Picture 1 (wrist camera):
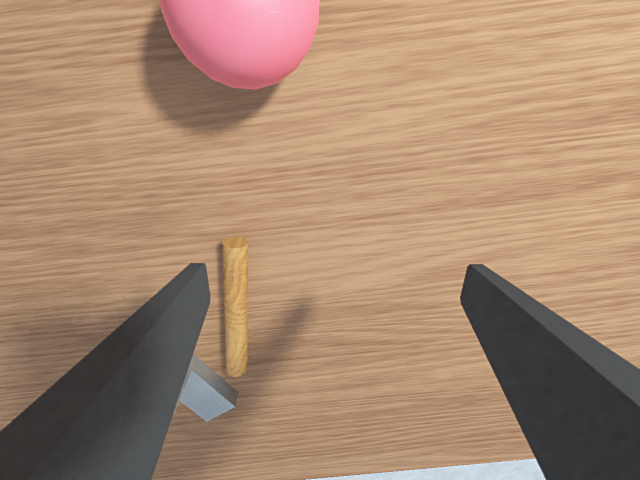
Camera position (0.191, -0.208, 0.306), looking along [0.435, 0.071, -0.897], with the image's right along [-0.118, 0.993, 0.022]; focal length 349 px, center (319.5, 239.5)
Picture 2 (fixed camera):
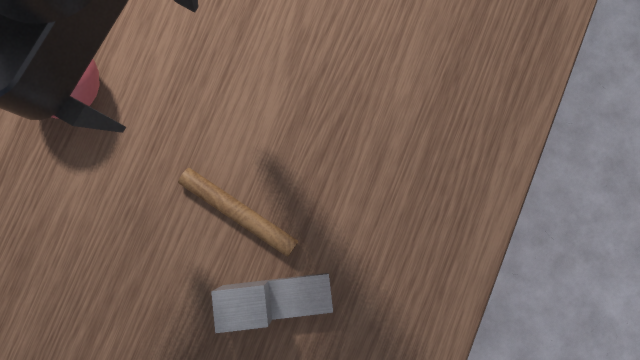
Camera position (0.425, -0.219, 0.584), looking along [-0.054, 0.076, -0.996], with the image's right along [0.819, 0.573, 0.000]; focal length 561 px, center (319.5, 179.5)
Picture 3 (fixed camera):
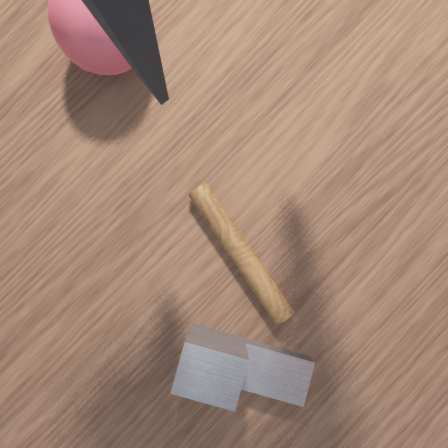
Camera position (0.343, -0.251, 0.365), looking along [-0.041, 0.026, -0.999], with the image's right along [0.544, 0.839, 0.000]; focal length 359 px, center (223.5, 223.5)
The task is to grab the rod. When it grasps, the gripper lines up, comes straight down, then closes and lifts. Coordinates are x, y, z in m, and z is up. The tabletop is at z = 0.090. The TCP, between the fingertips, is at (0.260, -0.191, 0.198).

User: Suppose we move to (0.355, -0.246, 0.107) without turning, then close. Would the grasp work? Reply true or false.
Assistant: false
